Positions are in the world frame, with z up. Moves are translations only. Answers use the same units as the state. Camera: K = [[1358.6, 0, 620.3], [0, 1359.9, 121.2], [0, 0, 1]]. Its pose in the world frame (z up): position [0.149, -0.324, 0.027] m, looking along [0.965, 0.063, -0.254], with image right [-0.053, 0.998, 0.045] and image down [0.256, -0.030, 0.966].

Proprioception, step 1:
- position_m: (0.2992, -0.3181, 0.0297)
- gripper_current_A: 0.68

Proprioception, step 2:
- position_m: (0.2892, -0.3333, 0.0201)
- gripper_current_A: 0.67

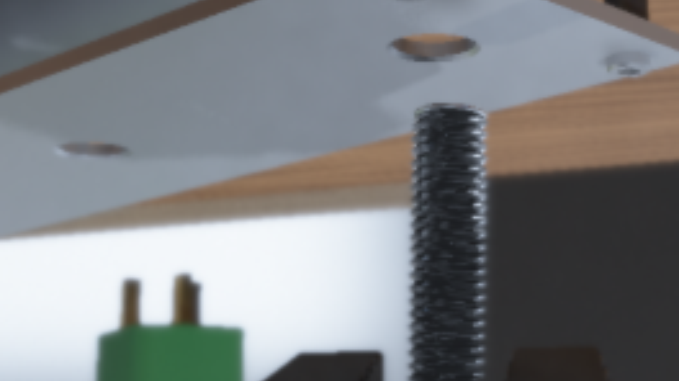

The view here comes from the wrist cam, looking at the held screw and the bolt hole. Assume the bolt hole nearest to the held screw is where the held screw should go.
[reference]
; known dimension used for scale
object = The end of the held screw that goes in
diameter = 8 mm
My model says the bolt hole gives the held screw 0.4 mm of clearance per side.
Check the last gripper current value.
0.67 A

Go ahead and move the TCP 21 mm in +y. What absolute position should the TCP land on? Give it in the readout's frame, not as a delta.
(0.2892, -0.3123, 0.0201)

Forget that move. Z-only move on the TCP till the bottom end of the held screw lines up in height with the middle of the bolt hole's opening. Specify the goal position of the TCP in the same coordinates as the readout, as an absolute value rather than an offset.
(0.2892, -0.3333, 0.0131)

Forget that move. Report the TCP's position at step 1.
(0.2992, -0.3181, 0.0297)
